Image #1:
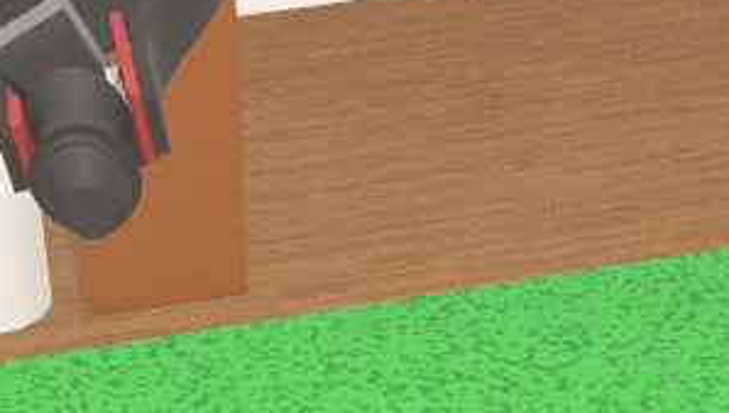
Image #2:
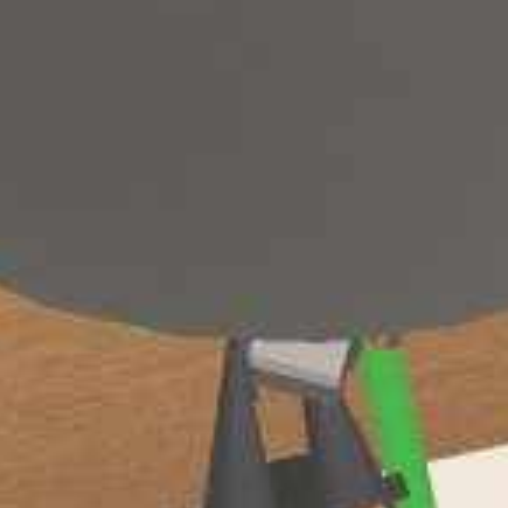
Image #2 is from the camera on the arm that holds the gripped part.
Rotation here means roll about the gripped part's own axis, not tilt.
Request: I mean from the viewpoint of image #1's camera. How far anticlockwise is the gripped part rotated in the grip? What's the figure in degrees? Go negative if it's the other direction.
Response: 17

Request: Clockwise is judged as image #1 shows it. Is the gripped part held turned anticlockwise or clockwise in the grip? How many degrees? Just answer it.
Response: anticlockwise, 17°

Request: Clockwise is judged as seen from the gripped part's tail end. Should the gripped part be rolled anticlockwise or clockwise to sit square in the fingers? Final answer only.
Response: anticlockwise

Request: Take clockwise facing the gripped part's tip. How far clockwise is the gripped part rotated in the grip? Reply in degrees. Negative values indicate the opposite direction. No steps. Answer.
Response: -17
